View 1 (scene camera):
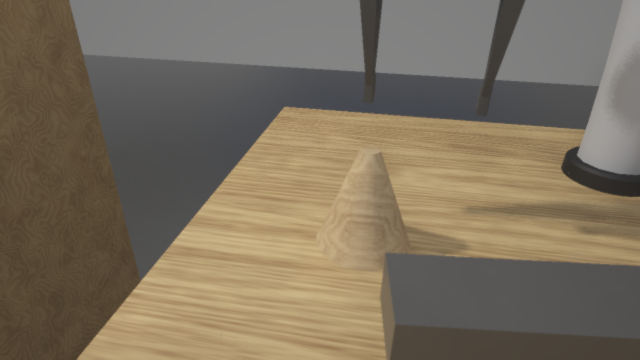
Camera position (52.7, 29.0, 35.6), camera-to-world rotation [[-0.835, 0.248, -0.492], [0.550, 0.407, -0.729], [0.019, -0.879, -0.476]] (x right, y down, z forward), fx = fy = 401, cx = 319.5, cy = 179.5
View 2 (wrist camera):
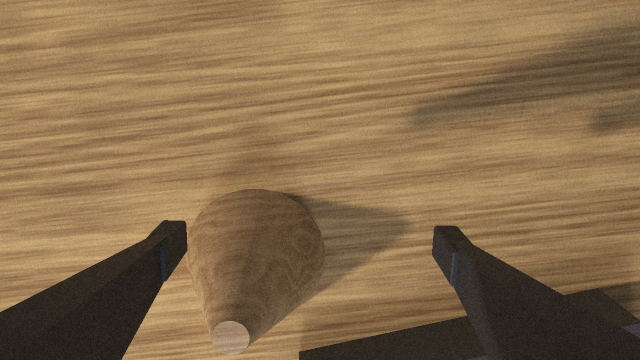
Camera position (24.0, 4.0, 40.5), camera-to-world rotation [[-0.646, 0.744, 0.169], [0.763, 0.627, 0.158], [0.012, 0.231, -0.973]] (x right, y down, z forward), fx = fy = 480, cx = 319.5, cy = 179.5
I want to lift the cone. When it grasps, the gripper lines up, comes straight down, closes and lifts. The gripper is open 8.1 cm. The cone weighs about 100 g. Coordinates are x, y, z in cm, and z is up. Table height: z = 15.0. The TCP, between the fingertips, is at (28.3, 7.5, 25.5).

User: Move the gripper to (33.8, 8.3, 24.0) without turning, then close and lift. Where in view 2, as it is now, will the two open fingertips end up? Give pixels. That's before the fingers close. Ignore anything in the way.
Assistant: (128, 338) and (340, 341)

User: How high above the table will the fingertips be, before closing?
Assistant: 9.0 cm

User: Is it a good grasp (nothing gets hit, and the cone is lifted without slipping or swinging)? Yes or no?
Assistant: No

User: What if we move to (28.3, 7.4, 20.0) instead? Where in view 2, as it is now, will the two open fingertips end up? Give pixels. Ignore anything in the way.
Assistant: (218, 191) and (401, 195)

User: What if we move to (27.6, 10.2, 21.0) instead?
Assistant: (275, 225) and (464, 229)

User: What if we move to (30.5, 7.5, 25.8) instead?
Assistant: (145, 287) and (389, 291)

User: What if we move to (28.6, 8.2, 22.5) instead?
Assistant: (217, 225) and (422, 229)

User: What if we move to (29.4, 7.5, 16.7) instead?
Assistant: (219, 191) and (377, 194)

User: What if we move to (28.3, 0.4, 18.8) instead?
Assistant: (95, 85) and (279, 89)

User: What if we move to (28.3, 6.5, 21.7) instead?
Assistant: (190, 188) and (391, 192)

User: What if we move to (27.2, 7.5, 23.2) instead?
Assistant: (221, 193) and (437, 197)
